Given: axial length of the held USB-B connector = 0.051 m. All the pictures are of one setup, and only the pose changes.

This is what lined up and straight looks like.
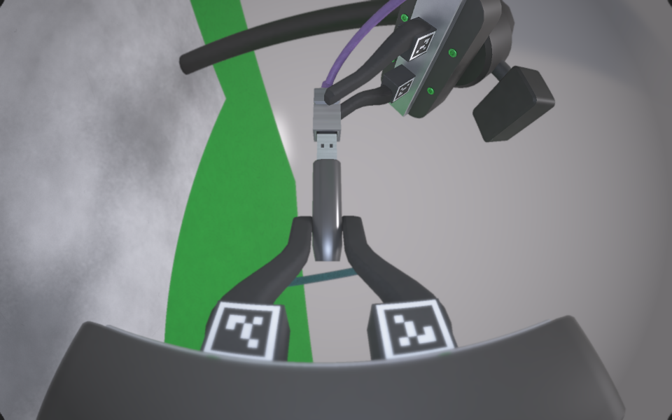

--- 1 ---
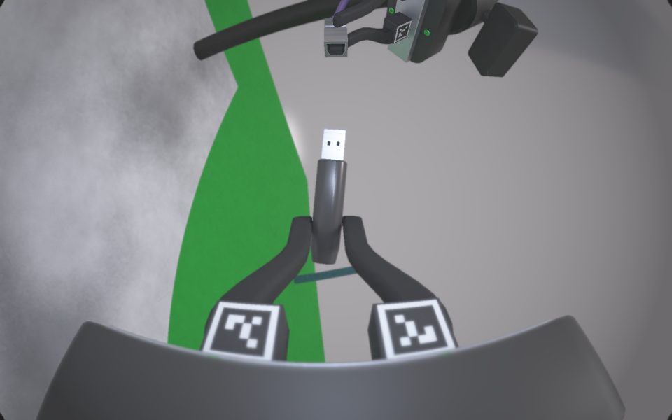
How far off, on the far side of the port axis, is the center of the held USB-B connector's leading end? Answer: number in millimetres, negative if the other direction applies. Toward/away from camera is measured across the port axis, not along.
-1.2

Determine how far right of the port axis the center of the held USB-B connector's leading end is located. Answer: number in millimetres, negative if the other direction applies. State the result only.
-0.9

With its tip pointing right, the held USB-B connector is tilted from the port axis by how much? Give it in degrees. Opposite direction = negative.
6
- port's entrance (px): (336, 49)
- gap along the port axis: 50.7 mm

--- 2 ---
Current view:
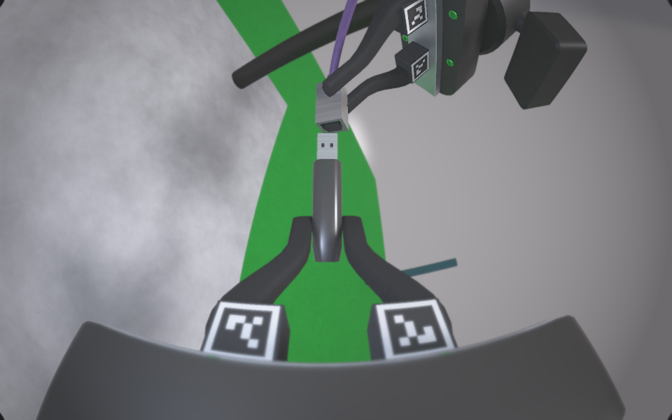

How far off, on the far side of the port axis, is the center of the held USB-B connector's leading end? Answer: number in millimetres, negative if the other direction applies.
-0.6

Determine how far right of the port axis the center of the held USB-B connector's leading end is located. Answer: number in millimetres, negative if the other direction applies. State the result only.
-2.1

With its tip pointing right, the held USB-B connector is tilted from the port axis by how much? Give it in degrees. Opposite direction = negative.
0
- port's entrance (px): (332, 126)
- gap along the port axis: 5.3 mm

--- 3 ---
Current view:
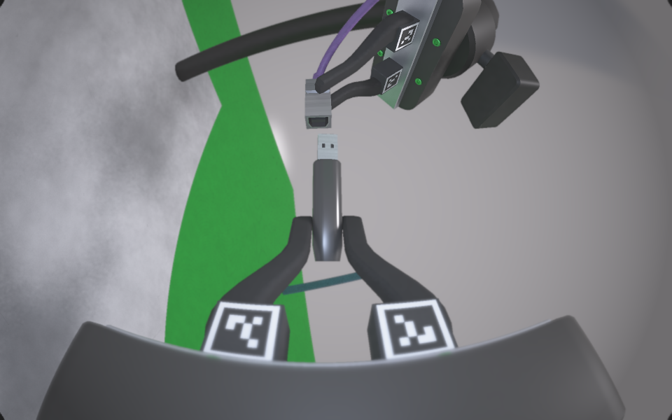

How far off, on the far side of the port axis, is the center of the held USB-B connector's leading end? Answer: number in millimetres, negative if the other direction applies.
-1.7

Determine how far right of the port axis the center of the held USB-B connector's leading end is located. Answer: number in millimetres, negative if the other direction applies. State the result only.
3.5

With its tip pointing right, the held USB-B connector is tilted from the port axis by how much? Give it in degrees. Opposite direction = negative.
2
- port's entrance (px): (318, 122)
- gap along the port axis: 9.3 mm

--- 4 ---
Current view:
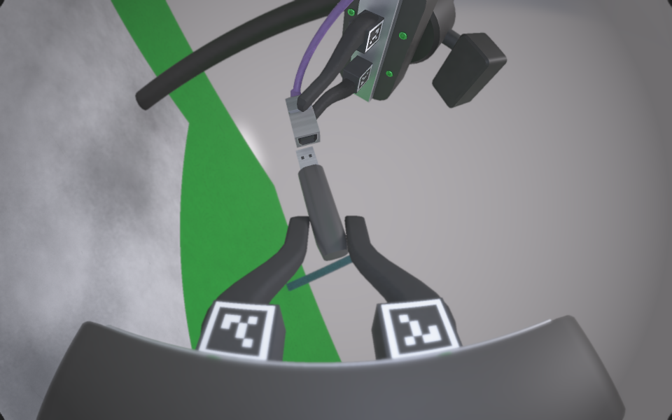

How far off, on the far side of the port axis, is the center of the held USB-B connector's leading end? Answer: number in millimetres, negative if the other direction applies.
2.7

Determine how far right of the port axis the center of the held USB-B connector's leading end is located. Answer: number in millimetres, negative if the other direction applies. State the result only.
-2.8
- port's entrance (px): (307, 139)
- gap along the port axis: 5.1 mm

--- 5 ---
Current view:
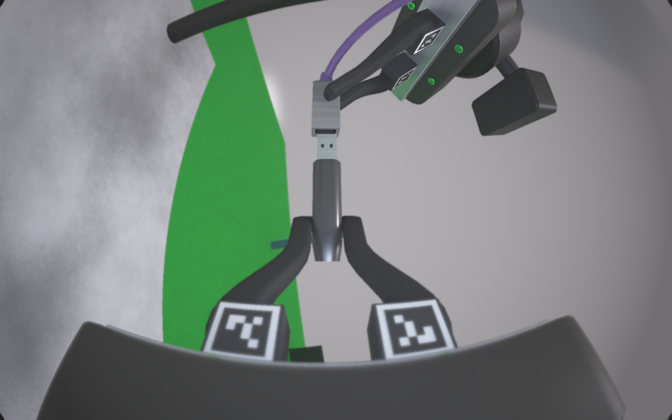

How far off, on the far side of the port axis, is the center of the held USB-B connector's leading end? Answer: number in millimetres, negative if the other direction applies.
1.5

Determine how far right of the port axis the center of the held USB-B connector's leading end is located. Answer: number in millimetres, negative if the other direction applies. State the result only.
0.7

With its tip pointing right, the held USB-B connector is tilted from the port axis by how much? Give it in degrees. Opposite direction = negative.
0
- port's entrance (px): (325, 132)
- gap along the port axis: 1.8 mm

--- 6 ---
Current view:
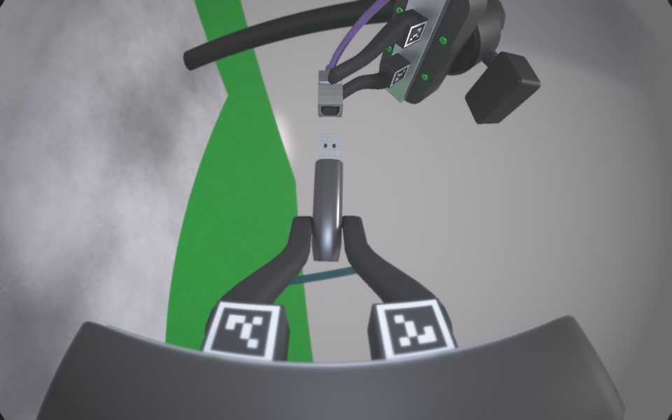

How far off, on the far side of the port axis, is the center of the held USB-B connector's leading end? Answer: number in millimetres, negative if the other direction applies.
-5.5

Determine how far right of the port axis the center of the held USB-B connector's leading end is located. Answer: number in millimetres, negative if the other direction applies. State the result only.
-0.1

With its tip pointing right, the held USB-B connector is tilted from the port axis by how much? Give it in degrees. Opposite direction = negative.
2
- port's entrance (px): (330, 110)
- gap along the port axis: 17.8 mm
